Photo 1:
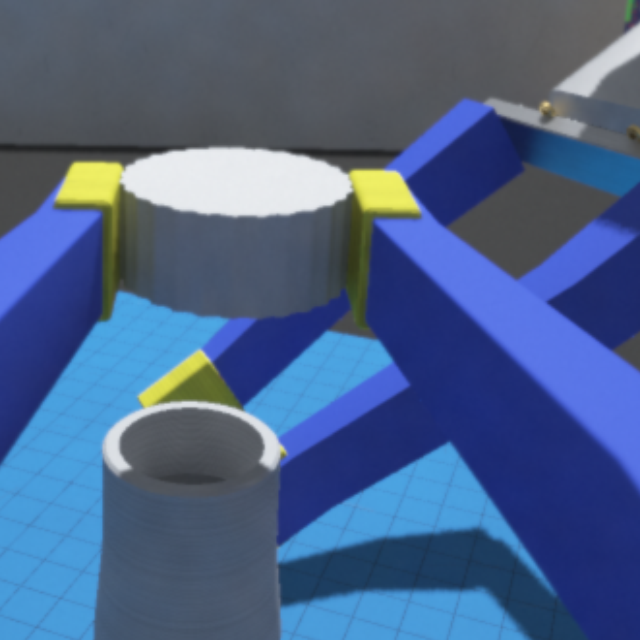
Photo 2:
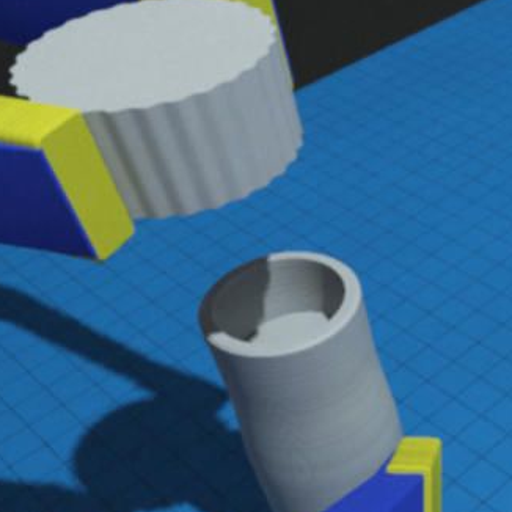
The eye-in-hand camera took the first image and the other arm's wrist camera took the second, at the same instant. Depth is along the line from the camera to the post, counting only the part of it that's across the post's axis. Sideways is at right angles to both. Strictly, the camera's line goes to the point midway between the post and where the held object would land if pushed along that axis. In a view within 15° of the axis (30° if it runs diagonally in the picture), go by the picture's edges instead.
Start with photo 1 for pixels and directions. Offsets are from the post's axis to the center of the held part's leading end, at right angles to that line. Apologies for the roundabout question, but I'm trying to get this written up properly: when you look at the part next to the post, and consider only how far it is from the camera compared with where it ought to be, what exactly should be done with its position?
Move it farther from the camera

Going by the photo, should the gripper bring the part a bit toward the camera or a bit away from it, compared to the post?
A bit away from the camera, 3.2 mm.

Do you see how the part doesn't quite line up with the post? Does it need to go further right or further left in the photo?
It needs to go further left.

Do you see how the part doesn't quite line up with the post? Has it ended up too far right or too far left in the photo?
It's ended up too far right.
